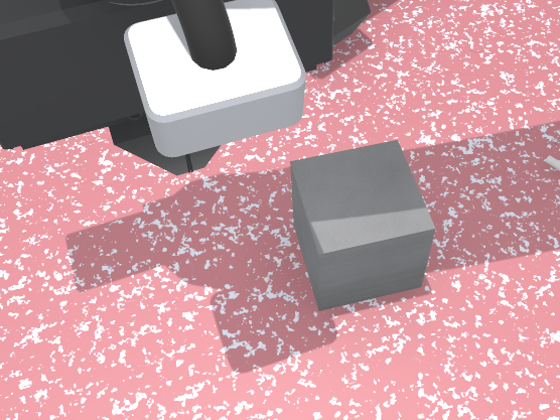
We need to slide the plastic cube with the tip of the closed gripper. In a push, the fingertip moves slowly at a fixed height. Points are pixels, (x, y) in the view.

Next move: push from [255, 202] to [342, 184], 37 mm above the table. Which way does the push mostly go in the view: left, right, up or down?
right

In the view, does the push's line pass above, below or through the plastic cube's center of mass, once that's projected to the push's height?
Above it

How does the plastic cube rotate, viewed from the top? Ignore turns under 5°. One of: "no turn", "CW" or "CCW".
CW
